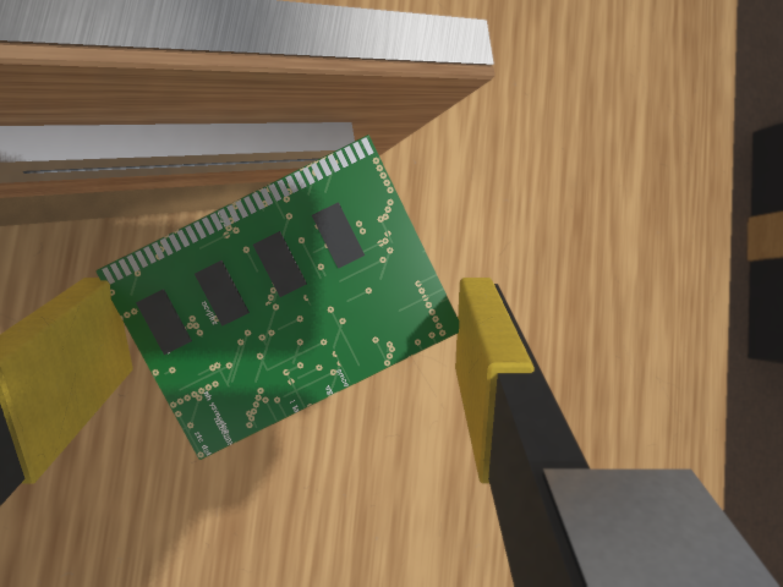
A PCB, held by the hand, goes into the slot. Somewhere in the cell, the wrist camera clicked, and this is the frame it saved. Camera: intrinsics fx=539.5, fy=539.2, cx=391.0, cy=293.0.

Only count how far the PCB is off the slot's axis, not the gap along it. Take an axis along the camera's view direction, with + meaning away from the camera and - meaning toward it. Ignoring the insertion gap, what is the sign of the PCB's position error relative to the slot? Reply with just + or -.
-
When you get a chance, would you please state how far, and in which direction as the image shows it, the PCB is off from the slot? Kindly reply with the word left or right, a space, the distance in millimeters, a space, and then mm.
right 7.7 mm
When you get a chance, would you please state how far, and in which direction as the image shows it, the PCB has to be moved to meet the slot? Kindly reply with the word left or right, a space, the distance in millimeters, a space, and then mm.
left 7.7 mm
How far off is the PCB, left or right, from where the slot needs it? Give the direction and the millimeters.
7.7 mm right
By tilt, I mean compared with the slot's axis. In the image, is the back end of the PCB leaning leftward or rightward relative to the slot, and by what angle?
Rightward, 17°
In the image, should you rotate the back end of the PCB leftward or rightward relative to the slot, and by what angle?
Leftward, 17°
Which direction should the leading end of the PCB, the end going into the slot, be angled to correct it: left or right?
right
